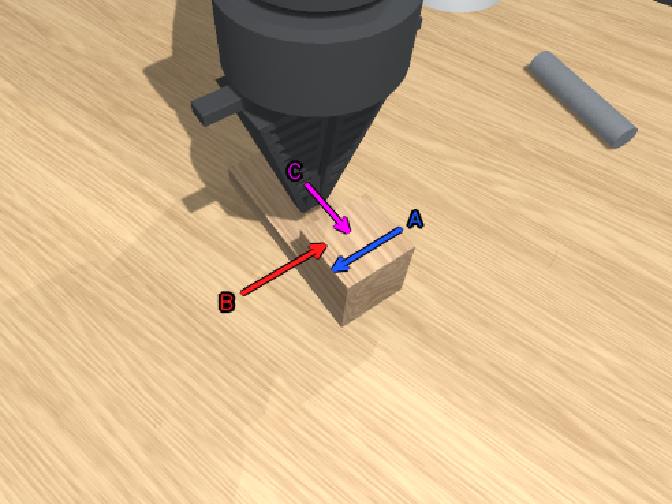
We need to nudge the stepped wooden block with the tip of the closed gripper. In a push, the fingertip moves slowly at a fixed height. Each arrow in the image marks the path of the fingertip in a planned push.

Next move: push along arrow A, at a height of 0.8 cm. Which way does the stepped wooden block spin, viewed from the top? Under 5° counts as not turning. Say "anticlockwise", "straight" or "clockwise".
clockwise
